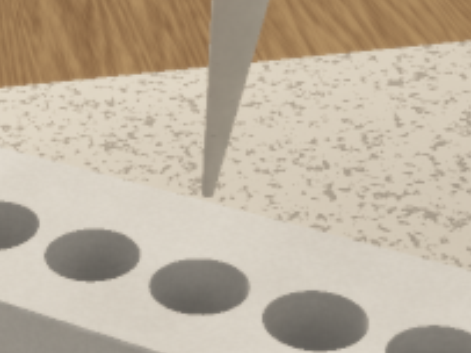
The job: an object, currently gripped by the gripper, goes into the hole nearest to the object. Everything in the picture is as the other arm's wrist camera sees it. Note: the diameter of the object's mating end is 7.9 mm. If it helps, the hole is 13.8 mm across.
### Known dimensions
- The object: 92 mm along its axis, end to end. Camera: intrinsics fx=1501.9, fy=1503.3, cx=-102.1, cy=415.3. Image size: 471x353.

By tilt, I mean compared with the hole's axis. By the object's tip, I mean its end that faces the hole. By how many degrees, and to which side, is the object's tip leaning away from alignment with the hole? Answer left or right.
6 degrees, left

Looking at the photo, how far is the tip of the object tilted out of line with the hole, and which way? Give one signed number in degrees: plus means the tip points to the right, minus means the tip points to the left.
-6°

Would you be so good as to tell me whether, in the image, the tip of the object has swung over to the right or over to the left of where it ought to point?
It has swung 6° over to the left.
